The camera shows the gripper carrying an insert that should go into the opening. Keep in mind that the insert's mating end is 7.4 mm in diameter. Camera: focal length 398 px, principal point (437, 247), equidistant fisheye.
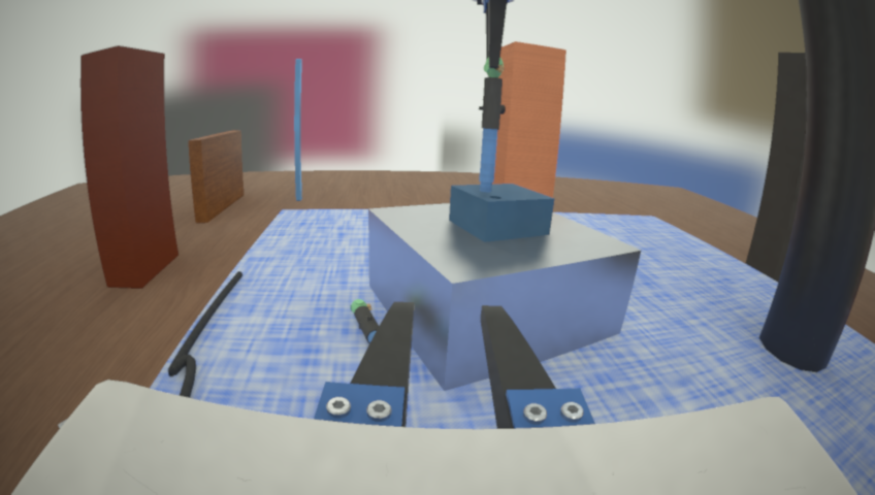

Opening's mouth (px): (495, 197)
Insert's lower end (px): (485, 191)
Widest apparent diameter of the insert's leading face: 11 px
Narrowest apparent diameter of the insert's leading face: 2 px
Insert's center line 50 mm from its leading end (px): (491, 113)
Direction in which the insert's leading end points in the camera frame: [-0.05, 0.95, 0.31]
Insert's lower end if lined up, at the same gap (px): (495, 193)
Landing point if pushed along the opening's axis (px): (485, 195)
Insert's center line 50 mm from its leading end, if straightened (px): (491, 113)

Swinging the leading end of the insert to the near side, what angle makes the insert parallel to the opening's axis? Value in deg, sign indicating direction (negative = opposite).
-2

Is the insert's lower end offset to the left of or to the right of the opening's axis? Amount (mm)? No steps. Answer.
Left, 7 mm

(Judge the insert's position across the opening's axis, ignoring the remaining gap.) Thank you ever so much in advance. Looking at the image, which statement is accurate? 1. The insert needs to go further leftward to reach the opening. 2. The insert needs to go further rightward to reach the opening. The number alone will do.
2

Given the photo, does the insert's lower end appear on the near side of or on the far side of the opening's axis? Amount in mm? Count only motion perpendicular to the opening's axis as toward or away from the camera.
Can't tell exactly from this view: somewhere between 6 mm to the near side and 8 mm to the far side. A closer look or another angle would help.
